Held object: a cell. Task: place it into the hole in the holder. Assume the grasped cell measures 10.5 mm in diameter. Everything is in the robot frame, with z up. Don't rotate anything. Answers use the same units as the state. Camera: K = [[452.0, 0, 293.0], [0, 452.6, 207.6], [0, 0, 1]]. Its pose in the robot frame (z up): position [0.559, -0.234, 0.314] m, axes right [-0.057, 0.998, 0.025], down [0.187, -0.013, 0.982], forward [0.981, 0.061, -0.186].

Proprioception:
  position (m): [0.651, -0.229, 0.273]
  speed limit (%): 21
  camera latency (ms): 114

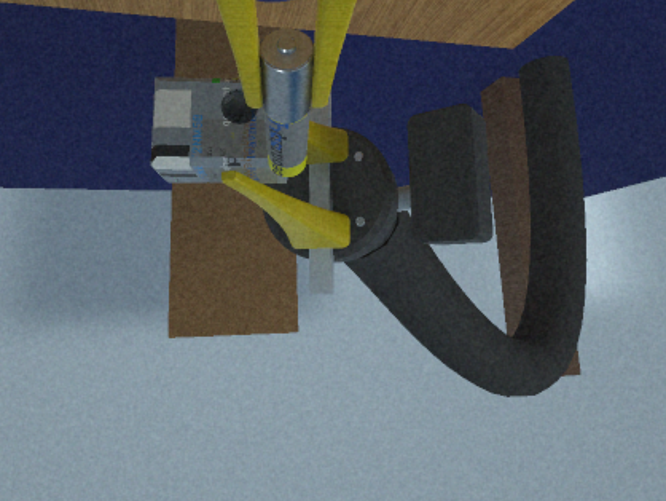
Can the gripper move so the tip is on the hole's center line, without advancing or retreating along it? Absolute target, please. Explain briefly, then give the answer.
Now at [0.651, -0.229, 0.273]
Move by [-0.001, -0.013, -0.018]
x: 0.651 - 0.001 = 0.650
y: -0.229 - 0.013 = -0.242
z: 0.273 - 0.018 = 0.255
=> [0.650, -0.242, 0.255]

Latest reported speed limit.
21%
